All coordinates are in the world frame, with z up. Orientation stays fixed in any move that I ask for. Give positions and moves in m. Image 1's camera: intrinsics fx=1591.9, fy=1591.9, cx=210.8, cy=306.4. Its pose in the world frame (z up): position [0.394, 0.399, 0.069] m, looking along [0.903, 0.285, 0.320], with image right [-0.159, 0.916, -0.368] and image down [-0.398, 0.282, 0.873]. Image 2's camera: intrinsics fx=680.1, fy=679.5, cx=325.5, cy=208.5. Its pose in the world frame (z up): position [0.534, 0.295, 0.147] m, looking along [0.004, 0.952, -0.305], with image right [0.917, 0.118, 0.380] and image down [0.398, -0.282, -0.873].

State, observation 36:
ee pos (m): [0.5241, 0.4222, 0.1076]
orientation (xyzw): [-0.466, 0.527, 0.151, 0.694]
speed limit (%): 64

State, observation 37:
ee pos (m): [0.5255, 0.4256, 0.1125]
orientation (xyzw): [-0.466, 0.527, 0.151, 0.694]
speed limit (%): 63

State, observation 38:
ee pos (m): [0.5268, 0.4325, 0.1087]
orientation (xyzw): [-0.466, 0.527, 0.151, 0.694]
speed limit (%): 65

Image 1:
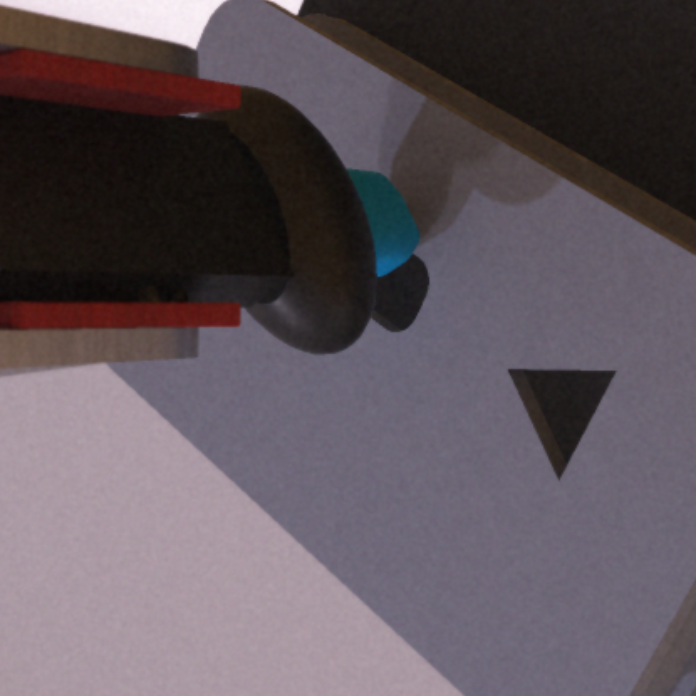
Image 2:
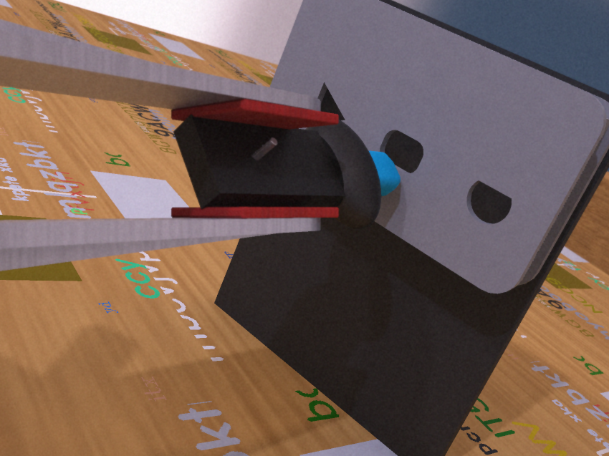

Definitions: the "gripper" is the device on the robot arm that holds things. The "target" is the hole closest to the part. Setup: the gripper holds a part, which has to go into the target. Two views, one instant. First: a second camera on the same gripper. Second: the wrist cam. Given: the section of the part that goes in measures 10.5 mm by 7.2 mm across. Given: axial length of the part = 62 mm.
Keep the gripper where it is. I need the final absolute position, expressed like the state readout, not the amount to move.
[0.5268, 0.4325, 0.1087]

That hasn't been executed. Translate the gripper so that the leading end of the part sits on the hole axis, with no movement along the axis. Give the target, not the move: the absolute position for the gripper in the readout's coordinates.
[0.5263, 0.4328, 0.1149]

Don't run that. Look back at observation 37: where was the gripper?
[0.5255, 0.4256, 0.1125]

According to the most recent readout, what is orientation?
[-0.466, 0.527, 0.151, 0.694]
